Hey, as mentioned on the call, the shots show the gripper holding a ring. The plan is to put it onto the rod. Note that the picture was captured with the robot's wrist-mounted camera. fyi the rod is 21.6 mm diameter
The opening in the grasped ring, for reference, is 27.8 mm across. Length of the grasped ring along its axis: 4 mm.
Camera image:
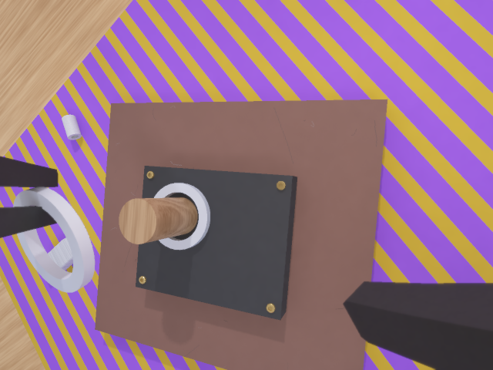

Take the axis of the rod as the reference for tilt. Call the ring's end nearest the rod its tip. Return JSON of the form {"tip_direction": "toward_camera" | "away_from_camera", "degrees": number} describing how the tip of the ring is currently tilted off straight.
{"tip_direction": "toward_camera", "degrees": 13}

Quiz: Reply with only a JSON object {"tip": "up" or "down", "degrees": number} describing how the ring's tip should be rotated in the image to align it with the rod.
{"tip": "down", "degrees": 17}

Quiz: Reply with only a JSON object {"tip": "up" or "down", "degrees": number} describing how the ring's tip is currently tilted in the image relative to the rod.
{"tip": "up", "degrees": 17}

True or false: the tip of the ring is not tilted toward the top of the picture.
False

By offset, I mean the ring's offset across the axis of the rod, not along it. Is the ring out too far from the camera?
Yes

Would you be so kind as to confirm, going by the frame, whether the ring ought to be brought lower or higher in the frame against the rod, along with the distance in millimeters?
Higher, 2 mm

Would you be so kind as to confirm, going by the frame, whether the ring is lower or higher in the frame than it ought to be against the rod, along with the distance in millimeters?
Lower, 2 mm

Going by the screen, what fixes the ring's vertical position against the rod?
Bring it higher
